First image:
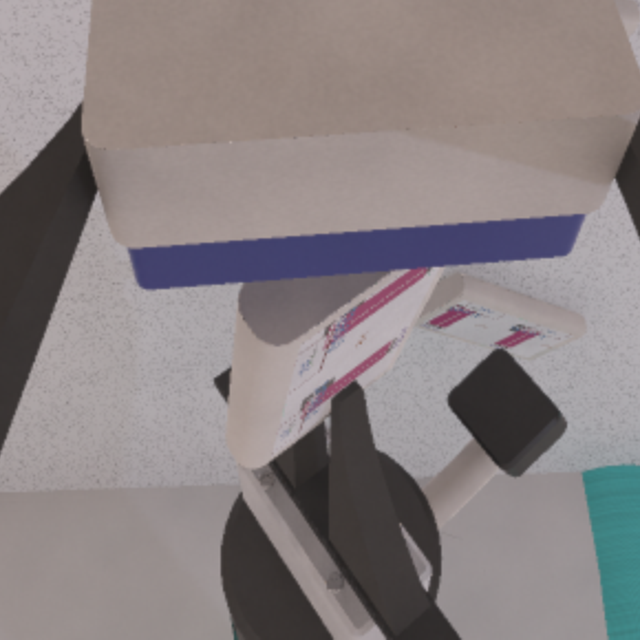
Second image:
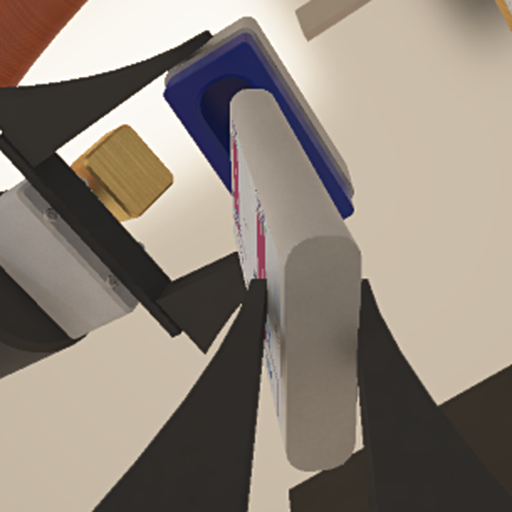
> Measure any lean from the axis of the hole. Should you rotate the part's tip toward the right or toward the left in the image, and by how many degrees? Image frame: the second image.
Toward the right, 8°

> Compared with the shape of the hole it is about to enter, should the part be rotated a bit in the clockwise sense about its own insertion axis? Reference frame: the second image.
No

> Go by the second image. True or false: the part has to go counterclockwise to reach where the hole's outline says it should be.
True.

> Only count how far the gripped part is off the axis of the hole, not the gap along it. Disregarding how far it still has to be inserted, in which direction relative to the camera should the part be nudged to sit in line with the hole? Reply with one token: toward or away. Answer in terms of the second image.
away

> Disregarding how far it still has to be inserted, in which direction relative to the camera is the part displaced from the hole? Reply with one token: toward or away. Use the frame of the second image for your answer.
toward

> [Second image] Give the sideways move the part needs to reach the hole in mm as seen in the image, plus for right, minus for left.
+2.1 mm
